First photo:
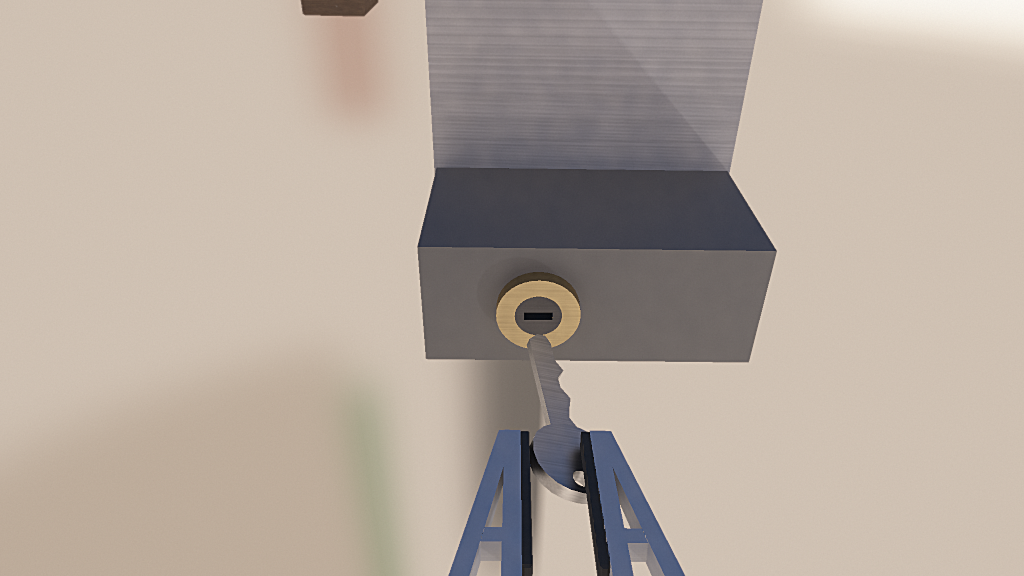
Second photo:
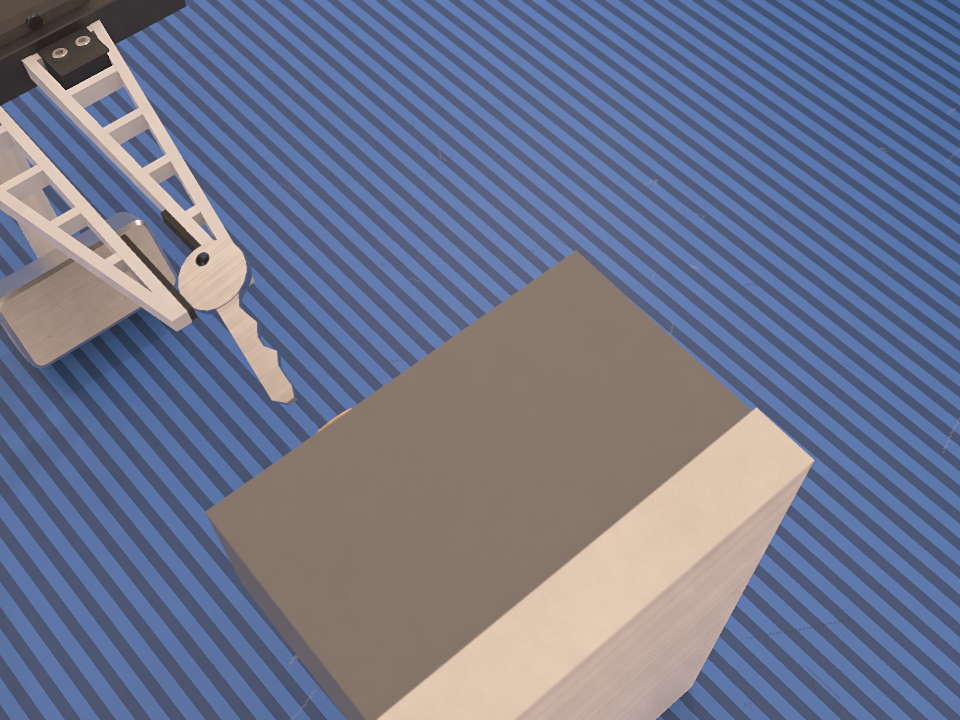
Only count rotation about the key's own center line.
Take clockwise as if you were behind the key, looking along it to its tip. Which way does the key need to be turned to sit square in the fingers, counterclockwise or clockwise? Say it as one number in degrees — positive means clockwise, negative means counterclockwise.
-20
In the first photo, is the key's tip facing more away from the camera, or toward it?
away
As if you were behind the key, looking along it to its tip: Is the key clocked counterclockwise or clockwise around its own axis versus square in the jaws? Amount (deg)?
20° clockwise
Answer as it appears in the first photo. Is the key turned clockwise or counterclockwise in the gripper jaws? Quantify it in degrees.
20° clockwise
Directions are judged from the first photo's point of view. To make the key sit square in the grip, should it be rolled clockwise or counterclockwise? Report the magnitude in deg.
20° counterclockwise
